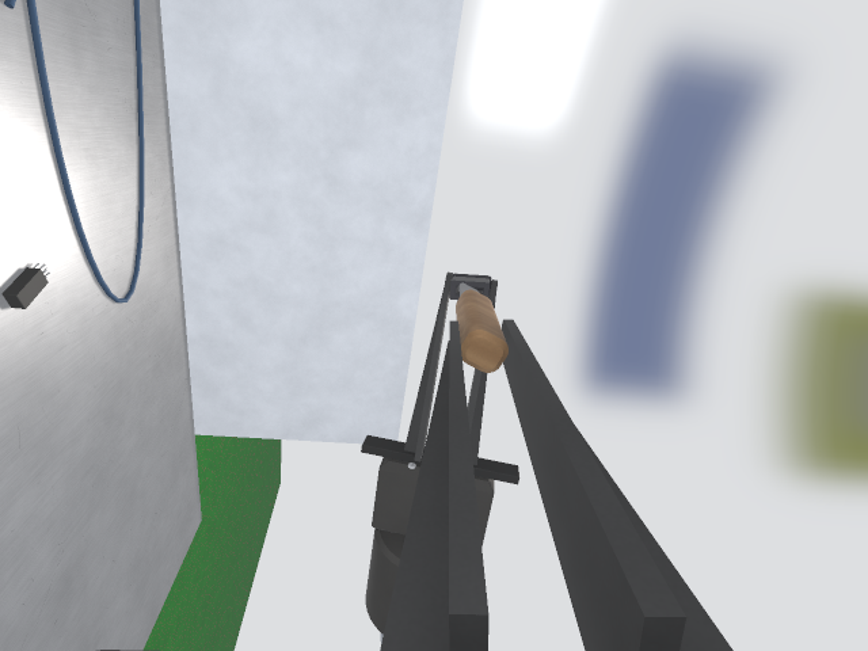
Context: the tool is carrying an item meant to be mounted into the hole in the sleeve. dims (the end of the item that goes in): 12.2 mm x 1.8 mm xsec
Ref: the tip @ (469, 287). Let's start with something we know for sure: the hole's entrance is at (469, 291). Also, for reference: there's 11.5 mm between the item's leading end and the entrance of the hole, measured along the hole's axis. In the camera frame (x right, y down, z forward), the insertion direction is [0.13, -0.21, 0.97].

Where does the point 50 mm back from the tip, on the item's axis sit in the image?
(475, 315)
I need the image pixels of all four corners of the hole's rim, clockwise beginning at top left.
(456, 286), (482, 288), (482, 295), (456, 293)
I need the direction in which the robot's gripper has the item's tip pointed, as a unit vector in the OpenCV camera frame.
[0.04, -0.32, 0.94]
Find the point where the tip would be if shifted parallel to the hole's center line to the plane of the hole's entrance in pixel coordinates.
(470, 284)
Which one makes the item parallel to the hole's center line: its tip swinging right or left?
Right
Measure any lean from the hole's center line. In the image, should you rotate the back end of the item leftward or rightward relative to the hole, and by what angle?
Leftward, 5.1°
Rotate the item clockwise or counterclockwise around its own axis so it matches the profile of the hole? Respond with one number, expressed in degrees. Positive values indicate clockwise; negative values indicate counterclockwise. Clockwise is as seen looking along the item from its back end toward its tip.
-25.2
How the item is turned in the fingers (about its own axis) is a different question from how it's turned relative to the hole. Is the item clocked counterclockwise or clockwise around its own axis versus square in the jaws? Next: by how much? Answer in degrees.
Clockwise, 29.8°
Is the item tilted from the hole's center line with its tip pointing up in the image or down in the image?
Up
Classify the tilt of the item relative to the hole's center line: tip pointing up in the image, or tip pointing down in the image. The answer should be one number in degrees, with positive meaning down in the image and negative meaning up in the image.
-6.5
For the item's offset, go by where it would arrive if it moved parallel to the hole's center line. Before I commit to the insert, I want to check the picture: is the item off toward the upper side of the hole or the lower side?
It's off toward the upper side in the picture.
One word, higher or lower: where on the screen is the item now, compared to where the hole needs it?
higher
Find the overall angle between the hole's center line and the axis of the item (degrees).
8.2°
